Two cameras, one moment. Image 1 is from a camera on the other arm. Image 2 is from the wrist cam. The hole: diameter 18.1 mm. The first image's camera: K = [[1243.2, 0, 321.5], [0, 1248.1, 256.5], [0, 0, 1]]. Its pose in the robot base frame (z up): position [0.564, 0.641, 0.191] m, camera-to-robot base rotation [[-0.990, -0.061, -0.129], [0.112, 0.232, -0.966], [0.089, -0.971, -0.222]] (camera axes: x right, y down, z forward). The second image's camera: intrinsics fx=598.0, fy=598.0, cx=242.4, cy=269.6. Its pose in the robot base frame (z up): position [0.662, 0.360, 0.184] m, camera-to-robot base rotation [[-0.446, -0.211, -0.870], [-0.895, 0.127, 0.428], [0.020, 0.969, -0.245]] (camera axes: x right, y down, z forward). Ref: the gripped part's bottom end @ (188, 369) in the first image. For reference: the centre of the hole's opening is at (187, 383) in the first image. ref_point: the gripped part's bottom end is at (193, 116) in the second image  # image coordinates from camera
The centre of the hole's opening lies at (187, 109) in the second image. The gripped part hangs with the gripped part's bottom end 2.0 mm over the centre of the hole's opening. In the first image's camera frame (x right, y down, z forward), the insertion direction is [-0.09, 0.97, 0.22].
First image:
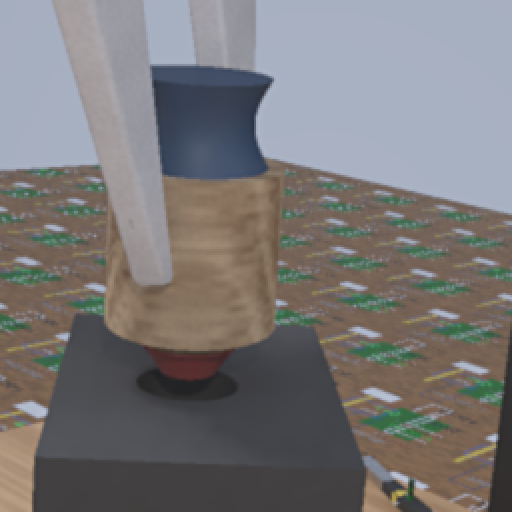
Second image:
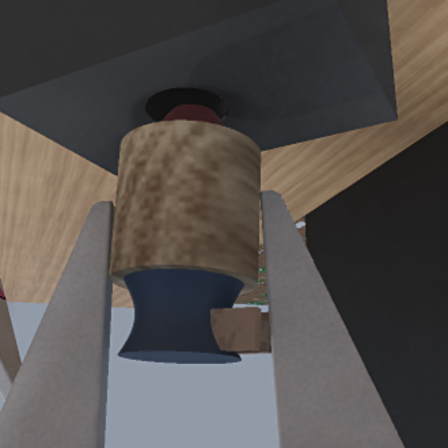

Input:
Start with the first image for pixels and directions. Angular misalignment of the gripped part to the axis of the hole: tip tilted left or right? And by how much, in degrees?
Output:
1° right

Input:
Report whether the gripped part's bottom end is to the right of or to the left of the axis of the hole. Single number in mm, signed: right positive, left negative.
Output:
0

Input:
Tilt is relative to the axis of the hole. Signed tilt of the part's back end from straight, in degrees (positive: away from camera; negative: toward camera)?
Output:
-3°

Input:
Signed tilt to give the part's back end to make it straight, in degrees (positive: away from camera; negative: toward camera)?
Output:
+3°

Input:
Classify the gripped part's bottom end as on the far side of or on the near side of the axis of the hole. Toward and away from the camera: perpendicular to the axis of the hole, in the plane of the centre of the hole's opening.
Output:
far side

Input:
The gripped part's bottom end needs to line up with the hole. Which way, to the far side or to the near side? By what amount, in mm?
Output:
2 mm to the near side
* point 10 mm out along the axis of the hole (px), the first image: (191, 330)
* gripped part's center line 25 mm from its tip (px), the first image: (194, 237)
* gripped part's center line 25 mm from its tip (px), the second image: (187, 222)
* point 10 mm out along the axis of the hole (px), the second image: (186, 150)
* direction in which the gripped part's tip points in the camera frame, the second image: [0.03, -0.97, 0.24]
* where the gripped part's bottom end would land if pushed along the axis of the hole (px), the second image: (193, 107)
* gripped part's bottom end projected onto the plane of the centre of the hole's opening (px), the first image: (187, 379)
